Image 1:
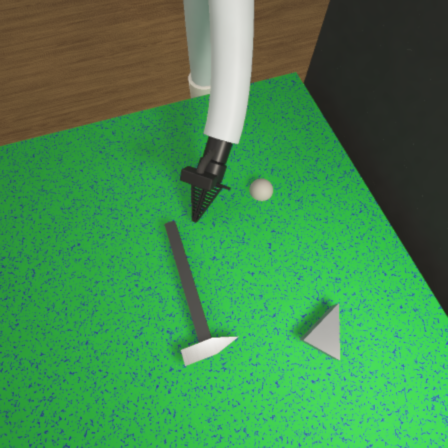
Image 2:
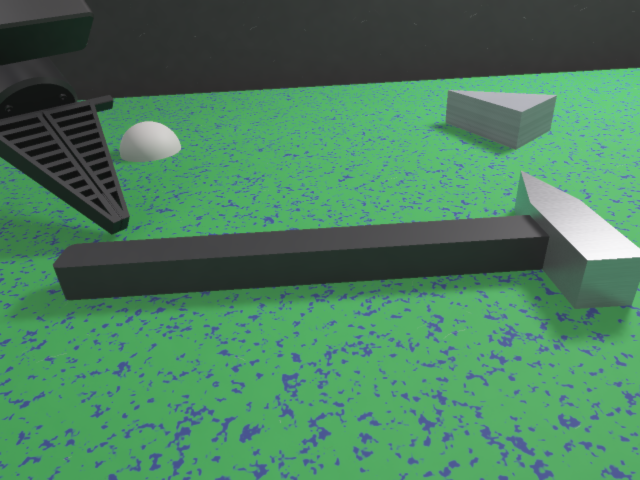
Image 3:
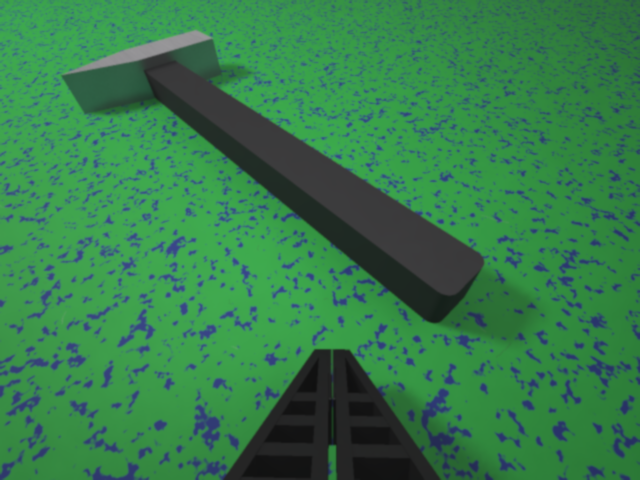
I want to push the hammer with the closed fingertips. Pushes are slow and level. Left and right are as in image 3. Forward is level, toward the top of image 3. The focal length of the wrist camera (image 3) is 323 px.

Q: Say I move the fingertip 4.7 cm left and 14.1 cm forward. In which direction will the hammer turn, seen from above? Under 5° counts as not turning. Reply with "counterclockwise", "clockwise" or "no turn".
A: counterclockwise

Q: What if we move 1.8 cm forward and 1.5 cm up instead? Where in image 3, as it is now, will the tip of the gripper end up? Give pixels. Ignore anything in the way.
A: [330, 293]

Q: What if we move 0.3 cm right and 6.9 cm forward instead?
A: [334, 214]

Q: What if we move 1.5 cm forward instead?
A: [330, 323]

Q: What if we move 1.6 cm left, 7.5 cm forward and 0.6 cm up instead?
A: [292, 196]
